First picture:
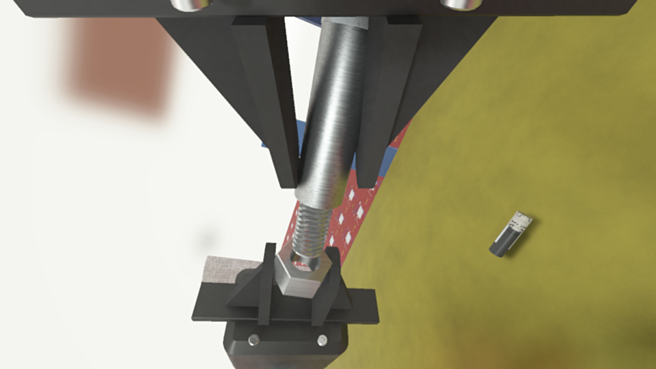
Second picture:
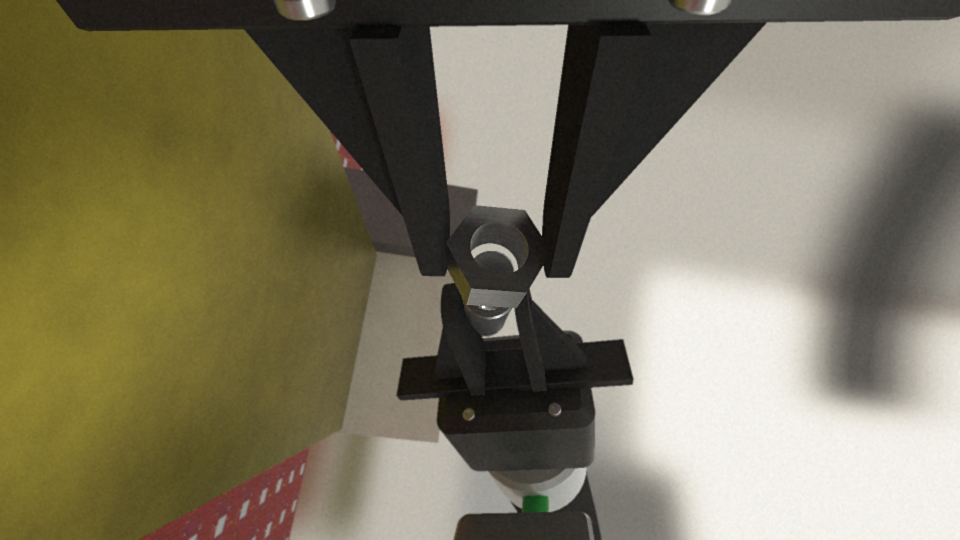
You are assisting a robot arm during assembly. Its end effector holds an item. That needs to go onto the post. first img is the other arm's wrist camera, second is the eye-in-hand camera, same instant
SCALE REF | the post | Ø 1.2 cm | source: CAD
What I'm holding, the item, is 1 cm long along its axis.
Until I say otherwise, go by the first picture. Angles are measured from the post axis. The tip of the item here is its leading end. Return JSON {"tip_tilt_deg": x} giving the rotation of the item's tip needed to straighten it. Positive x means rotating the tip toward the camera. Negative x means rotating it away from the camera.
{"tip_tilt_deg": -8}

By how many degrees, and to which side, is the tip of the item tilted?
8° to the right

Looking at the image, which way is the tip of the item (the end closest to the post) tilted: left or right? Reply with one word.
right
